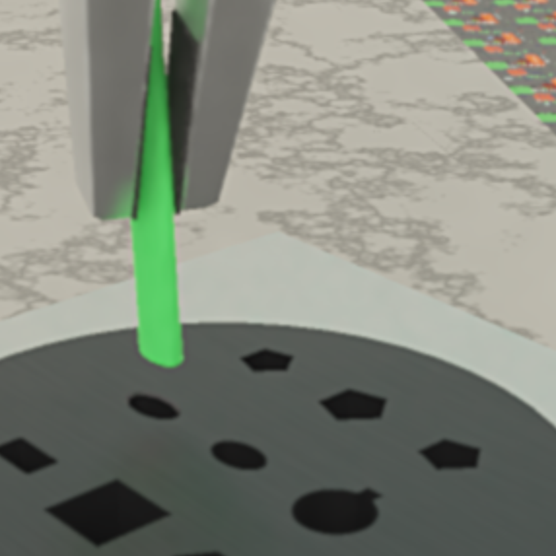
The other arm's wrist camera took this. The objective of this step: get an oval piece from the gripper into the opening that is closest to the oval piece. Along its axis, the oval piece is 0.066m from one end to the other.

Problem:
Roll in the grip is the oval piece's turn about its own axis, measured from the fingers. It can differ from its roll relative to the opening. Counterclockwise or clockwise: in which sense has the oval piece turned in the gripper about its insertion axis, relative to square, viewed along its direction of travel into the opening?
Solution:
Counterclockwise

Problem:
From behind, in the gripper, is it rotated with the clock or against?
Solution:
against

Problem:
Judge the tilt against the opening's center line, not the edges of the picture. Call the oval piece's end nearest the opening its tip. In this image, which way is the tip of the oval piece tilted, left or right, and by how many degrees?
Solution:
Right, 2 degrees

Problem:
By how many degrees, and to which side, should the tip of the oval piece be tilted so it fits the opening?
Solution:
2° to the left

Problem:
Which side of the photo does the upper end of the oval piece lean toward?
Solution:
The left.

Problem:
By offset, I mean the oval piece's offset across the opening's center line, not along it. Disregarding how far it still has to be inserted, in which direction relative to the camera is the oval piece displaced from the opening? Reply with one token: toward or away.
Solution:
toward

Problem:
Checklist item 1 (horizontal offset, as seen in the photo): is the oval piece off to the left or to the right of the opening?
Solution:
Right

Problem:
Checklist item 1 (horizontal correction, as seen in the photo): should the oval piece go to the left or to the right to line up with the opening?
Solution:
Left

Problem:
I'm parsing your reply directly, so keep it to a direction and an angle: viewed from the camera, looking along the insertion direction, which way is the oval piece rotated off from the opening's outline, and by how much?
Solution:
clockwise 9°

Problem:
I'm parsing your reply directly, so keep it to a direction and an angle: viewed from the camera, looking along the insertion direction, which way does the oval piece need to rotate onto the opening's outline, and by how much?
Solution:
counterclockwise 9°
